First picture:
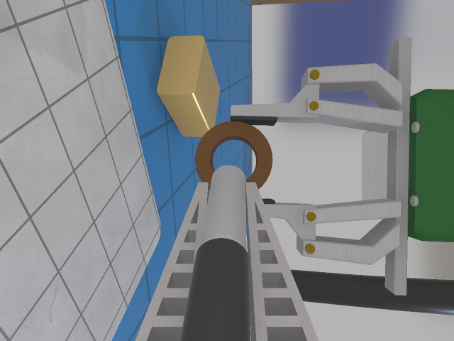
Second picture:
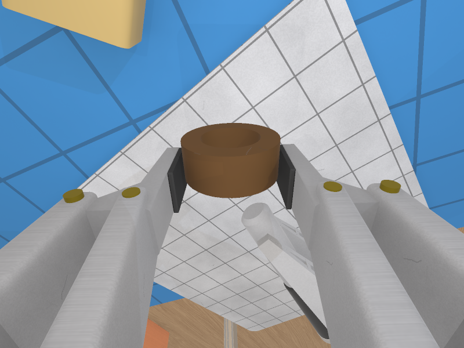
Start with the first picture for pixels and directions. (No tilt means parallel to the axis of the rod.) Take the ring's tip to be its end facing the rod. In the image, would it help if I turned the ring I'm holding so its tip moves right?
Yes
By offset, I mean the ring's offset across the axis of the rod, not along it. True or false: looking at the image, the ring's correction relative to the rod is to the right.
False
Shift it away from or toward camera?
Toward
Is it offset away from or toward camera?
Away
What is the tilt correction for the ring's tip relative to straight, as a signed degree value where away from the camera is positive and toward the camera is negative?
+28°
